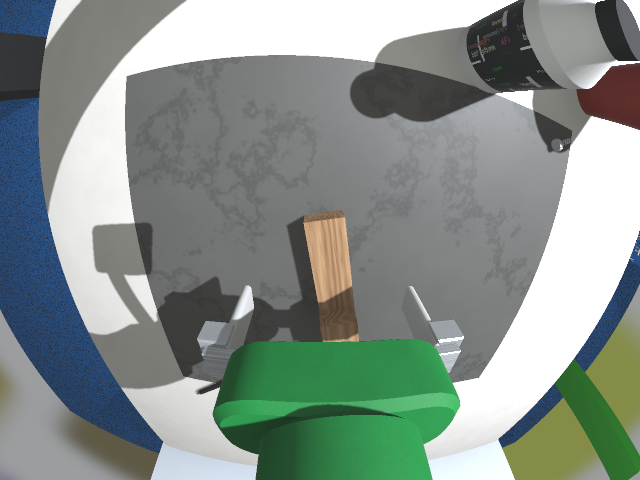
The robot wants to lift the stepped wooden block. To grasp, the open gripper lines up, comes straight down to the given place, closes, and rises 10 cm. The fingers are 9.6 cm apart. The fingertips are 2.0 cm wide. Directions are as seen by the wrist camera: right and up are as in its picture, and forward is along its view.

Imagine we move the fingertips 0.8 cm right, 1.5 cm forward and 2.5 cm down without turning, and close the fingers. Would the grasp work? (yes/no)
no
